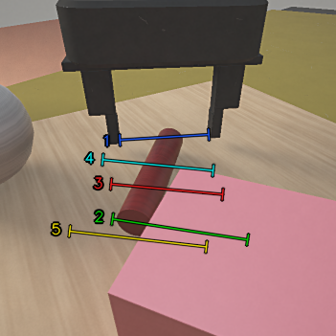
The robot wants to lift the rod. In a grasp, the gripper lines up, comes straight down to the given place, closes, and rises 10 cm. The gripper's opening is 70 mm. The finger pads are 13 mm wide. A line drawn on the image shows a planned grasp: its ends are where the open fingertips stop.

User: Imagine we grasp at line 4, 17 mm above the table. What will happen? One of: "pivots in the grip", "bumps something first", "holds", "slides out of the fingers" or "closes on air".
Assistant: slides out of the fingers
